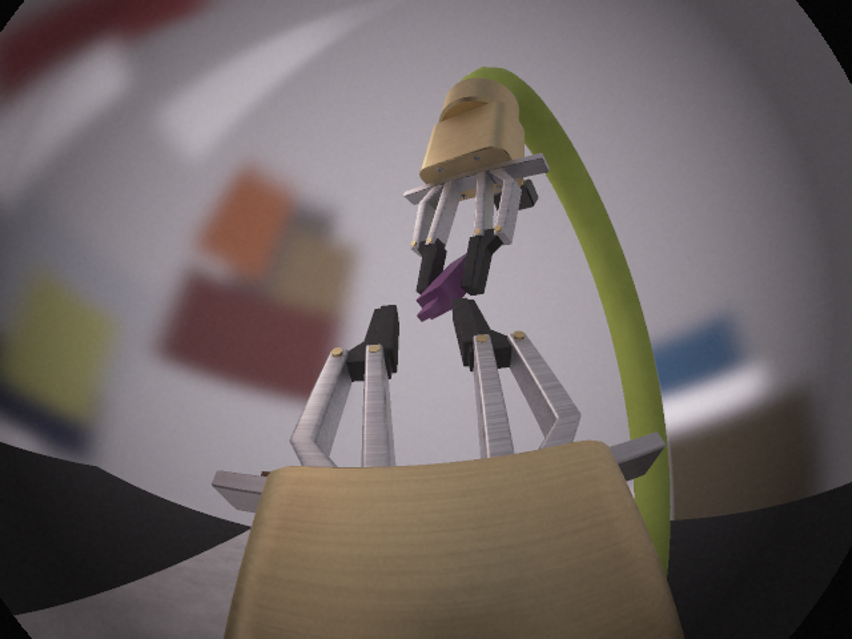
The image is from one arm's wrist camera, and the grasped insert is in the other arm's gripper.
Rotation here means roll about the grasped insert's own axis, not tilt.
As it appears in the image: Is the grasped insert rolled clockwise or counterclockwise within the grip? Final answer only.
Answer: Counterclockwise
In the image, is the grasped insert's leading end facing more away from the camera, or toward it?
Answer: Toward
